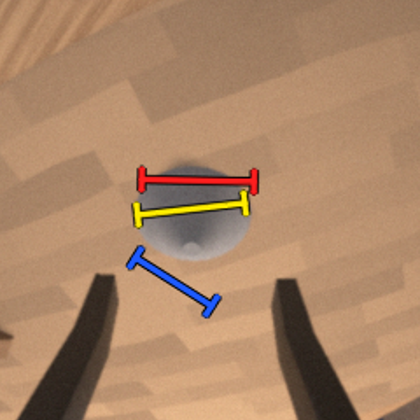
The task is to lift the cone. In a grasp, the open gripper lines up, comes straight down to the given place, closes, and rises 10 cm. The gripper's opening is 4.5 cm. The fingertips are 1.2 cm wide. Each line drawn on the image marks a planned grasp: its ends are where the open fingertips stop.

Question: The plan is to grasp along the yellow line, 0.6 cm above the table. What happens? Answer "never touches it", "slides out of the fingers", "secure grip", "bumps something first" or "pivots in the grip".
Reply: slides out of the fingers
